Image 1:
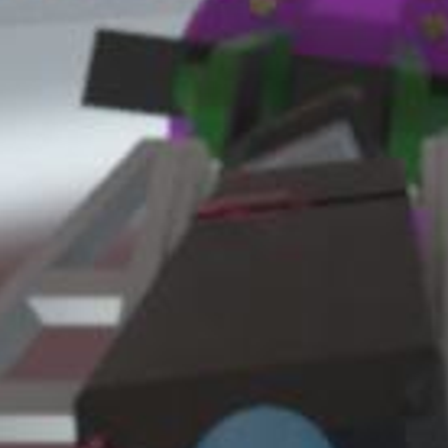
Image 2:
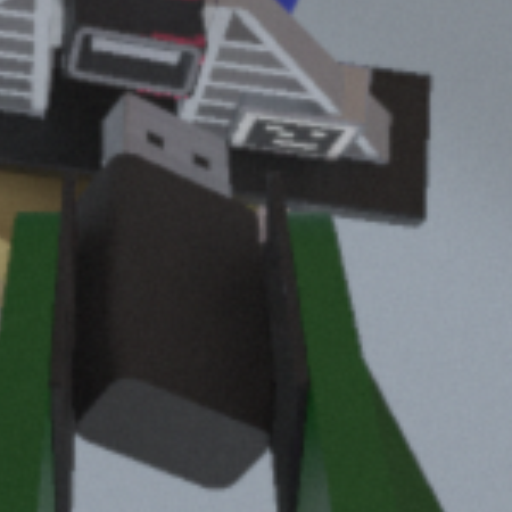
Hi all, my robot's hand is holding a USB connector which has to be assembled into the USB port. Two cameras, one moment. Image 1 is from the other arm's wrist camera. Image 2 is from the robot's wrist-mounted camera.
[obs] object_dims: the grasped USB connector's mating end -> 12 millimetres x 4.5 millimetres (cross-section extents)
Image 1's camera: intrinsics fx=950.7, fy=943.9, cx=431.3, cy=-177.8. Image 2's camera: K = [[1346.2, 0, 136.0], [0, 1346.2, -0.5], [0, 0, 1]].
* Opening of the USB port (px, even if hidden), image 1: (315, 209)
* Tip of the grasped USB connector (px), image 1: (291, 179)
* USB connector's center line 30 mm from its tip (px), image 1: (313, 142)
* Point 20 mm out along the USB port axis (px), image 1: (325, 160)
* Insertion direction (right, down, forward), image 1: [0.07, -0.15, -0.99]
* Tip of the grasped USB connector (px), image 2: (165, 129)
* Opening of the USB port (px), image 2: (134, 61)
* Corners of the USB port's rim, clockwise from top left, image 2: (83, 32), (195, 52), (184, 90), (74, 70)
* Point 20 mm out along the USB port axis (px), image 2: (139, 171)
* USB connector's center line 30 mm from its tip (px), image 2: (171, 356)
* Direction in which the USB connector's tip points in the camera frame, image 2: [0.00, -0.55, 0.84]
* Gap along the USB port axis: 12.2 mm
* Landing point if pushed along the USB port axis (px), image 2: (160, 65)
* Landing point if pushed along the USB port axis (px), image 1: (280, 212)
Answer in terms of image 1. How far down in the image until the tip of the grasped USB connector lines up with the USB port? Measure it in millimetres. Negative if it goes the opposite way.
-0.2
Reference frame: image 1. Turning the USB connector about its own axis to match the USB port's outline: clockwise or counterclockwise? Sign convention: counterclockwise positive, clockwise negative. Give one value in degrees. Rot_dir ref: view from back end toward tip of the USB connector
18.3
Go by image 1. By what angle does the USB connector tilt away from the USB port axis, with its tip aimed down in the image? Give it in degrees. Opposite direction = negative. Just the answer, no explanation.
-3.8
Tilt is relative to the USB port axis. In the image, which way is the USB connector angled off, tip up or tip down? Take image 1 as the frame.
Tip up
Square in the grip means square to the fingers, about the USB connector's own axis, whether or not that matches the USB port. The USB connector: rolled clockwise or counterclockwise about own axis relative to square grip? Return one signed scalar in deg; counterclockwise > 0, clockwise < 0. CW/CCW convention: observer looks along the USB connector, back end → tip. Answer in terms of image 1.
-31.1
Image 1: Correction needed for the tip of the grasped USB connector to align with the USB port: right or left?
Right
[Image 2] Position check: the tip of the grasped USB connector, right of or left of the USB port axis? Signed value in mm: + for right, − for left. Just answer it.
2.8
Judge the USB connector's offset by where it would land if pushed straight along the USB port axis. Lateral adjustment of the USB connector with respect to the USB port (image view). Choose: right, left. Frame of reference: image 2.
Left
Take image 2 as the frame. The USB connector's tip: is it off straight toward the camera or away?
Toward, by 3.6°.
